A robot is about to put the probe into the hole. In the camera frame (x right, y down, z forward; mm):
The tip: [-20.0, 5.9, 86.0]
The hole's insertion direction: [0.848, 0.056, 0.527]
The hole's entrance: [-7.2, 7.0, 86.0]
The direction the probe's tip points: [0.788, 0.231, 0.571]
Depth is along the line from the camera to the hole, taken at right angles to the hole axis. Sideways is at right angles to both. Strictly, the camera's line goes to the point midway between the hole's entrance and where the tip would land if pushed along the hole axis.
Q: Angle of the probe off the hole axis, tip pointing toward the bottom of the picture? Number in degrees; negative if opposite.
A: 9.9
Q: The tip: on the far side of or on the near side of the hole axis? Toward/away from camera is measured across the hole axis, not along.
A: Far side
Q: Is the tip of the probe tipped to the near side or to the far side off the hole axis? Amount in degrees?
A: 4.6 deg to the far side
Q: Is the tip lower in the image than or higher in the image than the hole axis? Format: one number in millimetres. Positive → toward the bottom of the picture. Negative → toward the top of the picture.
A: -1
